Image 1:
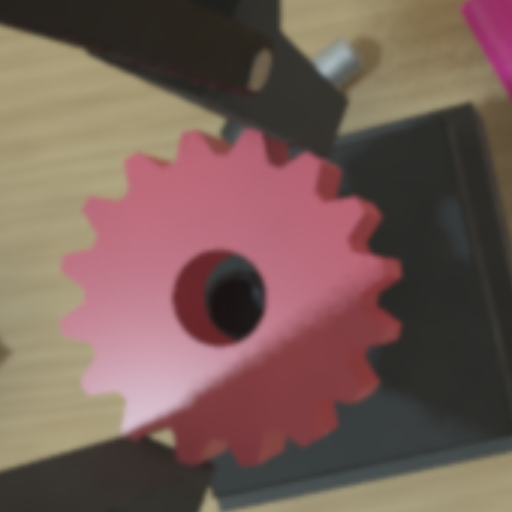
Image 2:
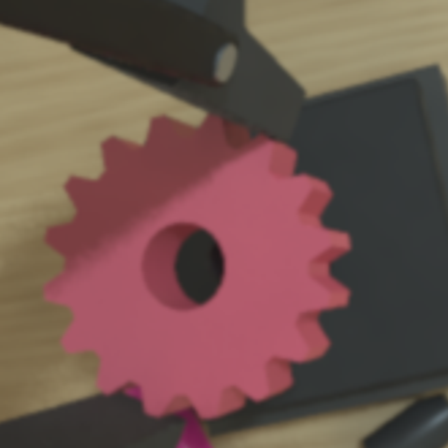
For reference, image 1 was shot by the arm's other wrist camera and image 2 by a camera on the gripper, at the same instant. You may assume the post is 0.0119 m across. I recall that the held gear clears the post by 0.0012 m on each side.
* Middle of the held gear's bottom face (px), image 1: [247, 297]
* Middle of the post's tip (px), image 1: [235, 306]
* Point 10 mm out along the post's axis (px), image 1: [212, 307]
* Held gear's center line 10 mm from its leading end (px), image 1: [226, 298]
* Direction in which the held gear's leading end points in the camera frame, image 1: [0.12, -0.02, 0.99]
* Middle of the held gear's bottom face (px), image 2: [212, 267]
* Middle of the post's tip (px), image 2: [234, 258]
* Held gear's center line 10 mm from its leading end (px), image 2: [190, 266]
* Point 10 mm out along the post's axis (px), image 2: [215, 258]
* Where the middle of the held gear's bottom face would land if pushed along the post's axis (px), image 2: [218, 267]
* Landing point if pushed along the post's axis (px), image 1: [253, 297]
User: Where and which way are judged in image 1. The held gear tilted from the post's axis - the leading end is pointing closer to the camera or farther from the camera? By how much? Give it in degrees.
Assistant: 1.4° farther
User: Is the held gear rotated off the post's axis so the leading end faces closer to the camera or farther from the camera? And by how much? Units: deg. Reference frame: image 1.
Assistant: 1.4° farther
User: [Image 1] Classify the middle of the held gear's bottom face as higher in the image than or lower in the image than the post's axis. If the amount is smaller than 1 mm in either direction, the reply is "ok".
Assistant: Higher
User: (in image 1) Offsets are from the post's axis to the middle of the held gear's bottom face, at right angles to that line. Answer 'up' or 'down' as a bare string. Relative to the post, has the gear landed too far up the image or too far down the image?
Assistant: up
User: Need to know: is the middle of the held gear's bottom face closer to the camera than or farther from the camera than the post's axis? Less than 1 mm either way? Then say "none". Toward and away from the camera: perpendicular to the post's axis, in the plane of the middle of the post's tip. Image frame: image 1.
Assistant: Closer
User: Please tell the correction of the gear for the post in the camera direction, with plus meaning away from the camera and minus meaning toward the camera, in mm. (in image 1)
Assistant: +3.0 mm
